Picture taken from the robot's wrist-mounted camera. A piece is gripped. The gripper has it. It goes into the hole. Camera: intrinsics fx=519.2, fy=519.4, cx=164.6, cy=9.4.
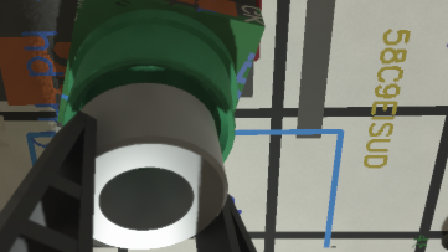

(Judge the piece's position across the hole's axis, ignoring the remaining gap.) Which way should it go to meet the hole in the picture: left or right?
Right

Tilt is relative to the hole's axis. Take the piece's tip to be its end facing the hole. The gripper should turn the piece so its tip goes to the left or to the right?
So the tip goes to the right.

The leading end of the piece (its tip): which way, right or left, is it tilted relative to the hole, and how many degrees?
Left, 7°

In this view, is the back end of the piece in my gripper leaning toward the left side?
No

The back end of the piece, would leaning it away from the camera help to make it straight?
No

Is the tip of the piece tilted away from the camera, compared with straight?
No
